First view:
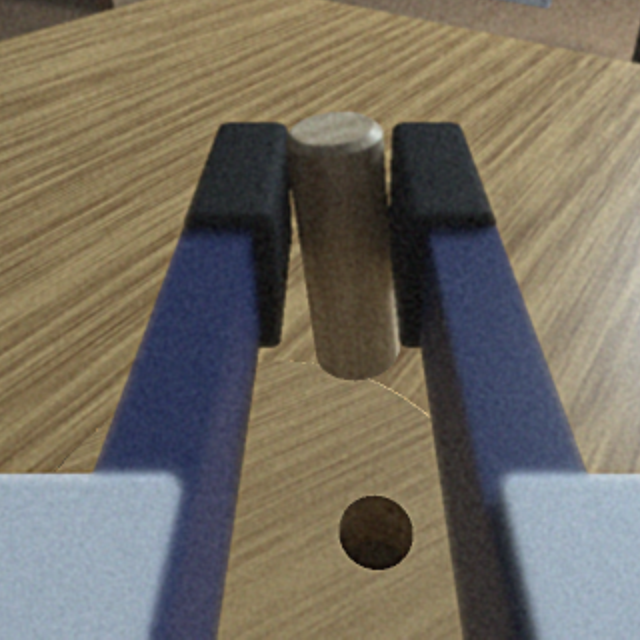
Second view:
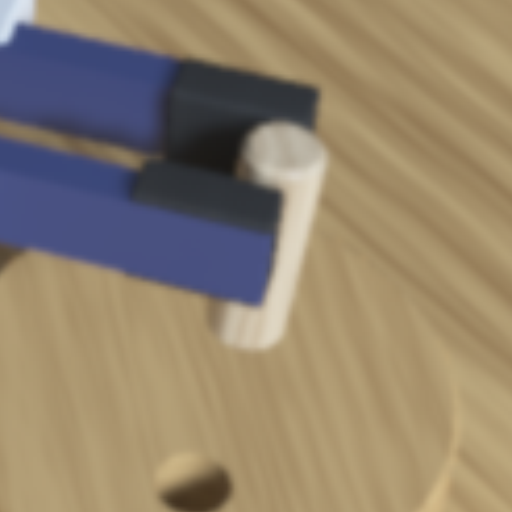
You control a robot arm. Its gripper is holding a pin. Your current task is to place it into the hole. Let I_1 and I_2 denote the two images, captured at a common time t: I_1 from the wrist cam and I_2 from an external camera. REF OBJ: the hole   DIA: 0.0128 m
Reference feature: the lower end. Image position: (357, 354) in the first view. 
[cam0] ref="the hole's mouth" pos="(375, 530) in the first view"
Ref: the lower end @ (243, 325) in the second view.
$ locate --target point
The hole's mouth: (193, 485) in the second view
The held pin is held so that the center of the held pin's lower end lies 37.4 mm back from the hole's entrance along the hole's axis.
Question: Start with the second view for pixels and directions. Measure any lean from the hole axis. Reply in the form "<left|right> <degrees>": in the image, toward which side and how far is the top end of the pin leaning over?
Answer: right 5
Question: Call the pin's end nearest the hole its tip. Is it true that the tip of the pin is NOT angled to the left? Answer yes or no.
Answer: no
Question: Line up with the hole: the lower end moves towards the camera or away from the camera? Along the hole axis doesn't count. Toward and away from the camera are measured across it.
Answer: Towards
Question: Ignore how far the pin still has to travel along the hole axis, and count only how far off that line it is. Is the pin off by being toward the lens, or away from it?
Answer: Away from the lens, 2.7 mm.
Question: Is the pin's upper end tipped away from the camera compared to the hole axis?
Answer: Yes
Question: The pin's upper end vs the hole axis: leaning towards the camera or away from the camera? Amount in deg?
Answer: Away, 5°
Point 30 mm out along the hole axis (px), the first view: (381, 412)
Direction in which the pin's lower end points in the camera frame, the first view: [0.10, 0.89, 0.44]
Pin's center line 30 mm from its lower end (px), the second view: (278, 181)
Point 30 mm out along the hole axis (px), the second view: (206, 366)
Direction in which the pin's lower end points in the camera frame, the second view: [-0.06, 0.72, 0.69]
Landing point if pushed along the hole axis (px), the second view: (224, 475)
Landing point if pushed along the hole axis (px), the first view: (355, 506)
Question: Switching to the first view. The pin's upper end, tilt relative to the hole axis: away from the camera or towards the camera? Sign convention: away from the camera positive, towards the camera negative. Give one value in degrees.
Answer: 3
